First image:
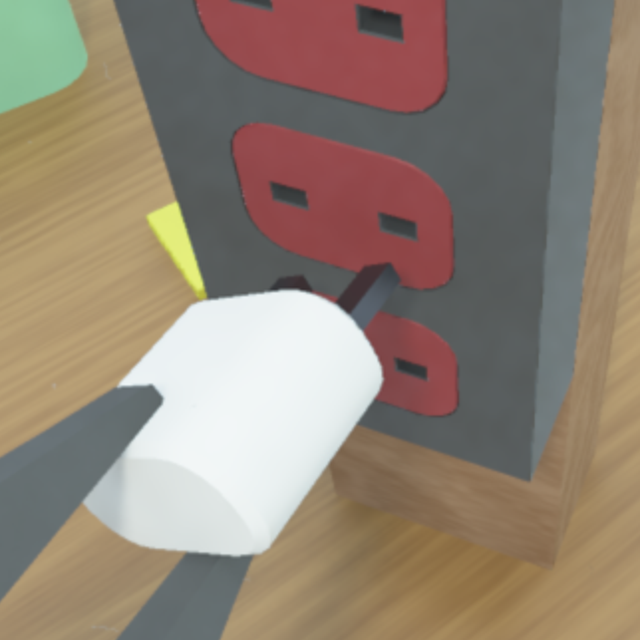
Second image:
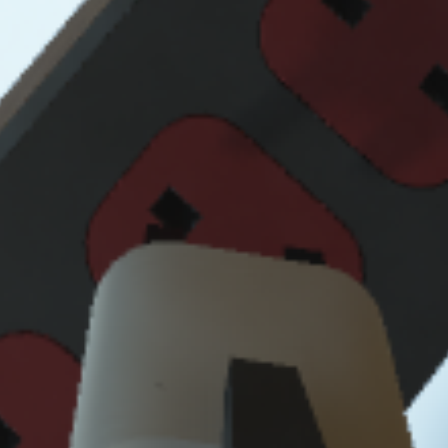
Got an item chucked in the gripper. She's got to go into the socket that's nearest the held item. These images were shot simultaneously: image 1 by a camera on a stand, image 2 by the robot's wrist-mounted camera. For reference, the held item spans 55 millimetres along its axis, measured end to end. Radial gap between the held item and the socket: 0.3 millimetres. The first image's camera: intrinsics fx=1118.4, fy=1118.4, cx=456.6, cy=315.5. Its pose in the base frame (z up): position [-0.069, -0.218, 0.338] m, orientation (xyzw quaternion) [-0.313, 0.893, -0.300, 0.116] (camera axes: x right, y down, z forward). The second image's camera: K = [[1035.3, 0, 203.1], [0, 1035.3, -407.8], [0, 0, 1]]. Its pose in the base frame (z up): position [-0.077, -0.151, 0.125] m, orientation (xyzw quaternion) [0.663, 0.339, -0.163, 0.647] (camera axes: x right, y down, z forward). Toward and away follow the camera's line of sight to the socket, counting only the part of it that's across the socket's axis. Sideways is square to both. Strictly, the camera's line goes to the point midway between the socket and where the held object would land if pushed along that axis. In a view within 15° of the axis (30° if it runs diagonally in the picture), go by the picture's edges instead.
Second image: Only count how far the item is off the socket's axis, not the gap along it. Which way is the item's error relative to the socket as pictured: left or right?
Right

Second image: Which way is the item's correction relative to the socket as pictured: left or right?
Left

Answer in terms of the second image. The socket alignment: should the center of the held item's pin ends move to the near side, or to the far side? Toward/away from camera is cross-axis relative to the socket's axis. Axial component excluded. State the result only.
far side

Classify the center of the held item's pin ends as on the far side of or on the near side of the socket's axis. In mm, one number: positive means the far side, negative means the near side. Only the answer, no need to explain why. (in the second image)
-6.5

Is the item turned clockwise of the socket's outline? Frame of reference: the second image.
No.

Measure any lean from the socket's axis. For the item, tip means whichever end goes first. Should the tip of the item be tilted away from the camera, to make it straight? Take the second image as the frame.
Yes

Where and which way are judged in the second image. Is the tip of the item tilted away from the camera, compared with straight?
No

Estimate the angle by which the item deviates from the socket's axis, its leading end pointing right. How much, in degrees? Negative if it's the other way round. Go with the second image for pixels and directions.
1
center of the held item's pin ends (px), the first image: [339, 277]
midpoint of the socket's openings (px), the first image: [342, 211]
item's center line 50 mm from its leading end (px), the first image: [174, 480]
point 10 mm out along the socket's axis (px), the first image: [319, 249]
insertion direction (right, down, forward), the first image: [0.37, -0.74, 0.56]
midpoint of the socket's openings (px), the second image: [224, 259]
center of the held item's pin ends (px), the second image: [232, 247]
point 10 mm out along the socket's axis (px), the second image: [226, 291]
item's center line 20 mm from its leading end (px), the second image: [236, 338]
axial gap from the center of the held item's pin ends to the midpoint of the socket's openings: 10.5 mm
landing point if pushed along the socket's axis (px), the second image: [230, 217]
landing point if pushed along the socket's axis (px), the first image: [363, 236]

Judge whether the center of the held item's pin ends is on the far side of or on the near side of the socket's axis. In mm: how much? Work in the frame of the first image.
far side, 3.5 mm

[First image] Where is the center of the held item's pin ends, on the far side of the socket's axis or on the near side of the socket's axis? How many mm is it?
far side, 3.5 mm

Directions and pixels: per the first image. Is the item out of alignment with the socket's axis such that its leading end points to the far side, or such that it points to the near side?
far side
